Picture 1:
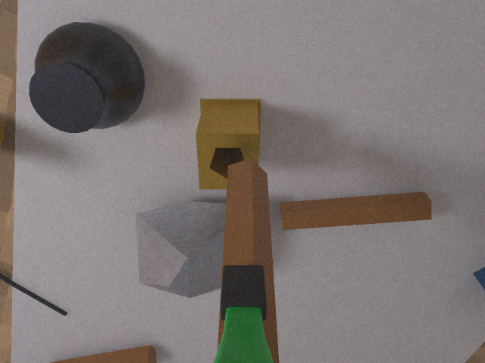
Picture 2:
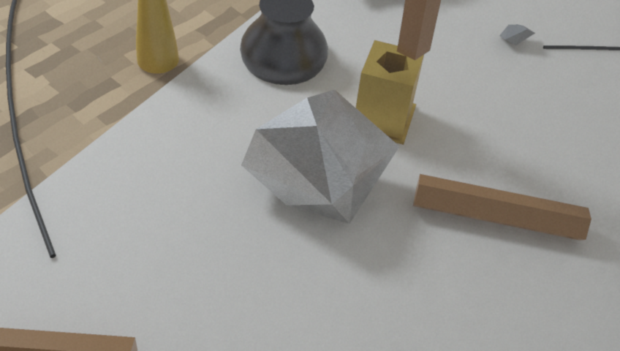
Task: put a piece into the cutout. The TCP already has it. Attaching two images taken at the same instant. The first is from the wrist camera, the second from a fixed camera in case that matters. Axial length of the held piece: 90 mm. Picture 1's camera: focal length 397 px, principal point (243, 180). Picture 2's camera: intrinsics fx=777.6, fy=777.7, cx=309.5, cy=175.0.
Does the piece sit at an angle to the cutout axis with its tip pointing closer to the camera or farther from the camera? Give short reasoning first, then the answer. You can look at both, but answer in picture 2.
If it were straight, the piece would be seen about 52° from end-on
It's seen about 43° from end-on
Its tail end leans 52 - 43 = 9° closer to the camera, so its tip points farther from the camera
=> farther

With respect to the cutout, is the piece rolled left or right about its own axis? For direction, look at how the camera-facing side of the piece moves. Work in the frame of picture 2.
right
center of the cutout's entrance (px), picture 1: (228, 162)
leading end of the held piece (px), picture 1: (246, 174)
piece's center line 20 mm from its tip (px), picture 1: (246, 204)
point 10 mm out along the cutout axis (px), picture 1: (227, 172)
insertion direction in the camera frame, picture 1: [0.00, -0.51, 0.86]
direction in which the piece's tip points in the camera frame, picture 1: [0.01, -0.64, 0.77]
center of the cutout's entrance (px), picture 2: (393, 62)
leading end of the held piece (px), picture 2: (412, 46)
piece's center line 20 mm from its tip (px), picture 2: (417, 20)
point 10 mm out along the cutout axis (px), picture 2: (396, 48)
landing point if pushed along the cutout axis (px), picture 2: (408, 65)
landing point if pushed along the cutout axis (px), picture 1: (246, 161)

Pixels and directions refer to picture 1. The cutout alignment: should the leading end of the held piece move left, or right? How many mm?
8.6 mm left
